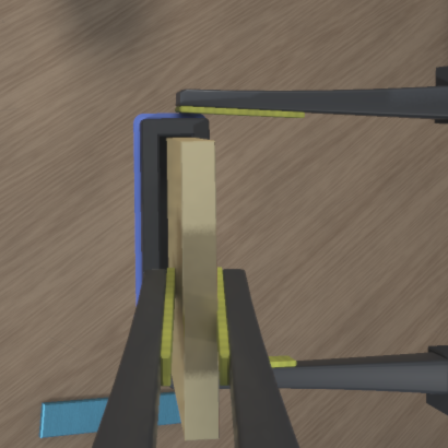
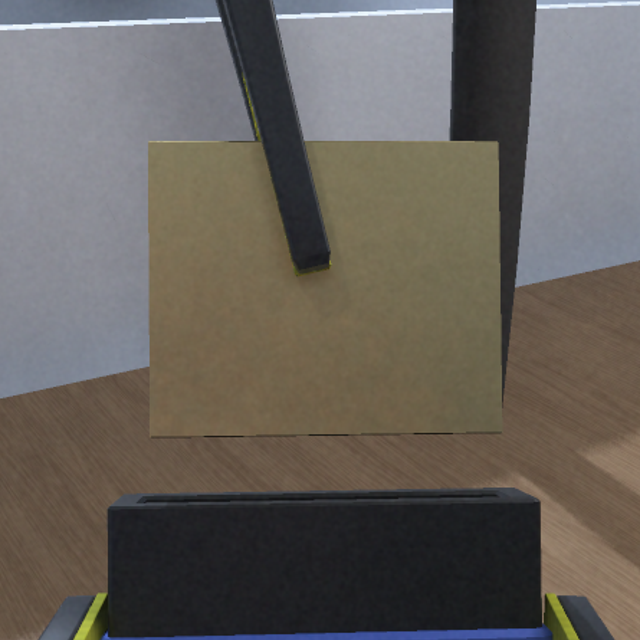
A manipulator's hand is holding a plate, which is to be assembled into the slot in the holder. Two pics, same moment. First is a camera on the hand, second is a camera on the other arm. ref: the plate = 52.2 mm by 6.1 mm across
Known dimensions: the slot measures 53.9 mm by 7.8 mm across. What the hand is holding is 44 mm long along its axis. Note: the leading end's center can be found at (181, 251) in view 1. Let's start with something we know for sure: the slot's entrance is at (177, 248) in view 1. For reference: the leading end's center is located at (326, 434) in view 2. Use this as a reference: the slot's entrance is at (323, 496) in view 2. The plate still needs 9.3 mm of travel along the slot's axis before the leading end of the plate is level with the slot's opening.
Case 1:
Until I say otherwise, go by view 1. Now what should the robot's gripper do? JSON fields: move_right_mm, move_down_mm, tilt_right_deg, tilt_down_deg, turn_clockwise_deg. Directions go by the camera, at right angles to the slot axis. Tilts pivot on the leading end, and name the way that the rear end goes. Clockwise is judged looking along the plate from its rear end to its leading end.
{"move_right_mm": -0.4, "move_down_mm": 0.5, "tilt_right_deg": 0, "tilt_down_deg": 0, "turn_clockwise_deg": 0}

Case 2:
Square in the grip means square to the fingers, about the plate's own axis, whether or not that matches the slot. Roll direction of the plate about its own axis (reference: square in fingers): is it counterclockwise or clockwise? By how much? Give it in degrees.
Counterclockwise, 1 deg
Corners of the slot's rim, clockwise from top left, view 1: (159, 136), (192, 135), (195, 360), (162, 361)
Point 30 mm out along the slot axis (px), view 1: (187, 270)
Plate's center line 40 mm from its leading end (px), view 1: (198, 286)
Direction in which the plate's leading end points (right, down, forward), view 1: [-0.11, 0.02, 0.99]
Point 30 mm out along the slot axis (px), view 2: (321, 297)
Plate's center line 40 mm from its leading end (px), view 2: (323, 170)
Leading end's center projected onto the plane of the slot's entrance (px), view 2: (327, 496)
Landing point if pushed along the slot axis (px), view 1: (178, 246)

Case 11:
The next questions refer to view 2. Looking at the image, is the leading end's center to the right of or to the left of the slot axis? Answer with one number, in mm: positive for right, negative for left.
0.6
